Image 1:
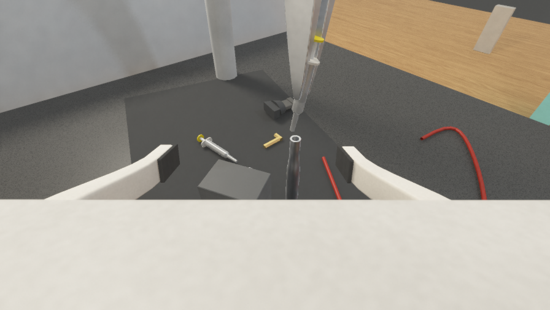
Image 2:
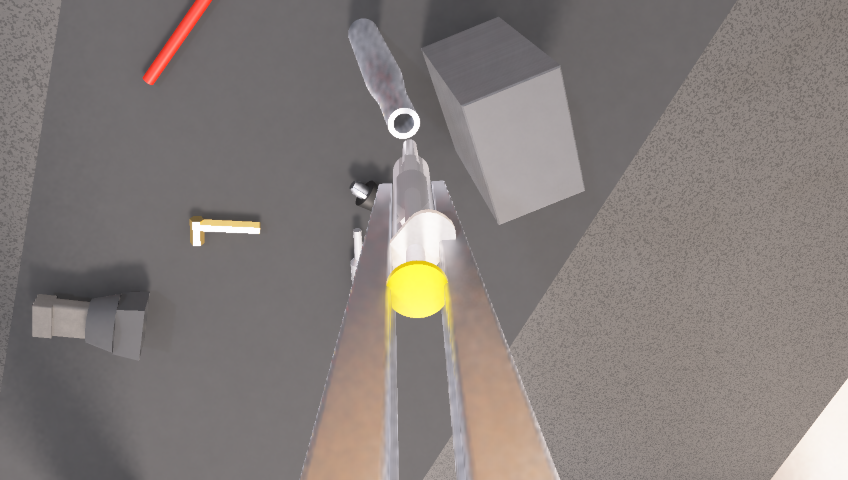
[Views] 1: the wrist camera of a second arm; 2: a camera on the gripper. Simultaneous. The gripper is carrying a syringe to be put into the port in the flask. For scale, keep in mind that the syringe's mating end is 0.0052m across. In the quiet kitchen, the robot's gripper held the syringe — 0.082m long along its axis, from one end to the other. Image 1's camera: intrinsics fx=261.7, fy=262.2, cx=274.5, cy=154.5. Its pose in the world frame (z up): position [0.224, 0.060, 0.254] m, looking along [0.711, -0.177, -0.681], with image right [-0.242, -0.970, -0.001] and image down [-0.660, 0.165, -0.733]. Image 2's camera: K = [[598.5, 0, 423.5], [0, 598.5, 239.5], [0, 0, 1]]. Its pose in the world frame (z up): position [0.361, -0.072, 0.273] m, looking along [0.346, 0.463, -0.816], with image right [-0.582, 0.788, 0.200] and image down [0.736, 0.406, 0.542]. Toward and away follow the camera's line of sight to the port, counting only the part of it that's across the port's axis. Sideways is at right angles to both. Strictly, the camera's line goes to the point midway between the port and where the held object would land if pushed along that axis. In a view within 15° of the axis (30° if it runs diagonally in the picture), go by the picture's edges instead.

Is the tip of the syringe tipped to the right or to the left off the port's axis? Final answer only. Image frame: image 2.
Right

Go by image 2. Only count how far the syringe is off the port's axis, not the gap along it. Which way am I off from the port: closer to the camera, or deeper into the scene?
Deeper into the scene.

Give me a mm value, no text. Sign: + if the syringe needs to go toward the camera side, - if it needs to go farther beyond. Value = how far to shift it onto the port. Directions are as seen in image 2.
4.0

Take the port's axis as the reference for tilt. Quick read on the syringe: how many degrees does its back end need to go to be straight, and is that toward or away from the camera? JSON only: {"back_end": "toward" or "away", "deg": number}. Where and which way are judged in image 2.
{"back_end": "away", "deg": 8}

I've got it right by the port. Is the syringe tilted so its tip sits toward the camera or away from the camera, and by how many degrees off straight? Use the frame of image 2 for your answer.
Tip away from the camera, 8°
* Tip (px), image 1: [292, 130]
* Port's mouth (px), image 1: [295, 138]
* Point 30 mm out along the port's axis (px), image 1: [297, 111]
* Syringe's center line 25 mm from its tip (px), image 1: [298, 106]
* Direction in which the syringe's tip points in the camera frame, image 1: [-0.17, 0.76, 0.62]
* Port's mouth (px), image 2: [403, 123]
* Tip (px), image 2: [409, 145]
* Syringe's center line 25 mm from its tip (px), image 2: [411, 176]
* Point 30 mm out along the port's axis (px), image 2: [422, 165]
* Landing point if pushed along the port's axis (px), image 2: [405, 135]
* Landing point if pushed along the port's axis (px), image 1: [291, 137]

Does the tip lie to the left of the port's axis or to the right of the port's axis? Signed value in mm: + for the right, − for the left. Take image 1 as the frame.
-3.6

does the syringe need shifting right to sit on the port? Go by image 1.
yes

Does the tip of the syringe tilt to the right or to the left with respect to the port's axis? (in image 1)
Left

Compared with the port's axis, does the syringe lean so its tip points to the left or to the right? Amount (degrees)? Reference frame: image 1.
10° left
